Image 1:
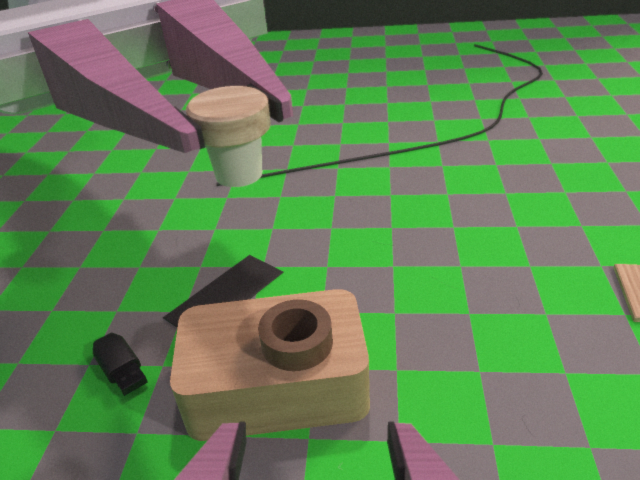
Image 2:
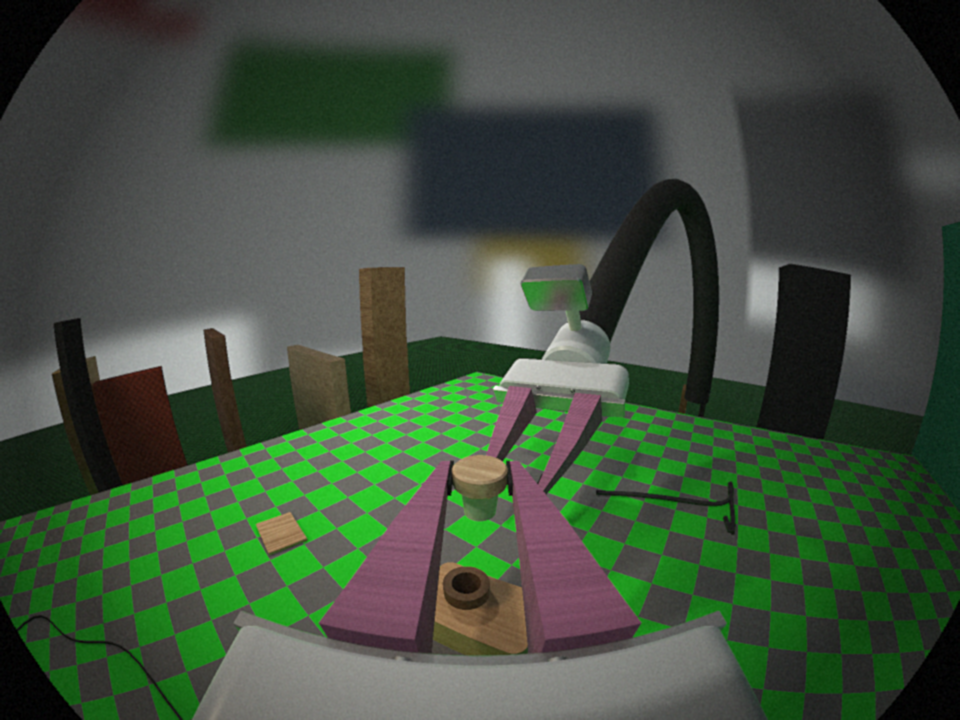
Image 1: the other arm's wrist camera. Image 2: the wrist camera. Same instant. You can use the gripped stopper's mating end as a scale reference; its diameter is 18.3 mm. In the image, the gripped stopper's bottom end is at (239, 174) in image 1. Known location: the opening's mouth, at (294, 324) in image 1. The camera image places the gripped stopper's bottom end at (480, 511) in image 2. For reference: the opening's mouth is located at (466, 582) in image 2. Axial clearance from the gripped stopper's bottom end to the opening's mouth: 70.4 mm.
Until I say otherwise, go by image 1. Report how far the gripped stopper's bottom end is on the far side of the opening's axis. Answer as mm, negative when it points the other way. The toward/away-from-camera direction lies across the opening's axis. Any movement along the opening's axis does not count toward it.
4.6
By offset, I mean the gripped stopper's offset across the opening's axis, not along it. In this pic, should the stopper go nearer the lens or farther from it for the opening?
Nearer
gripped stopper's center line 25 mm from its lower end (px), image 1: (227, 105)
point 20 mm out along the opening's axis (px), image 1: (289, 288)
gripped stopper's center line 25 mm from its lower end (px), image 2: (479, 470)
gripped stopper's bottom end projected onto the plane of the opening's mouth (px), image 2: (479, 593)
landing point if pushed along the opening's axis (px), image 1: (265, 321)
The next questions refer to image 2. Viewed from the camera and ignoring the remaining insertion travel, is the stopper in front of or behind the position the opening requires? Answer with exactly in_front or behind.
in_front
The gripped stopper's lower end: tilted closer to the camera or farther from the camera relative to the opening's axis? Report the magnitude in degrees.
closer, 1°
